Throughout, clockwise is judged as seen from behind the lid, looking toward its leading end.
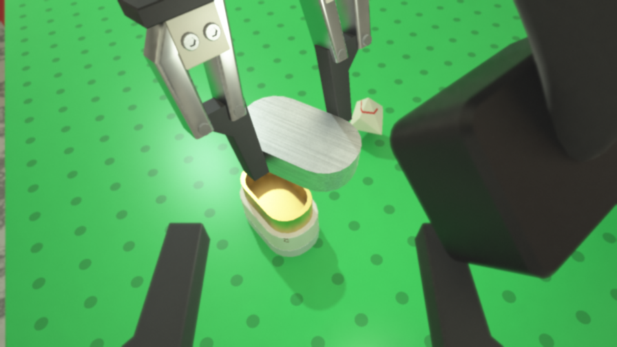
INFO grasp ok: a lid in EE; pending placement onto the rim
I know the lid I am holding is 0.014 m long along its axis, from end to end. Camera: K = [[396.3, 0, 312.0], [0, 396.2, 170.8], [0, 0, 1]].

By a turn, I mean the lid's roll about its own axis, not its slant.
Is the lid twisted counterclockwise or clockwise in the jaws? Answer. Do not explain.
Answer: counterclockwise
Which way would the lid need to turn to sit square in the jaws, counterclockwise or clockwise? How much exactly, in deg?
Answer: clockwise, 23 degrees
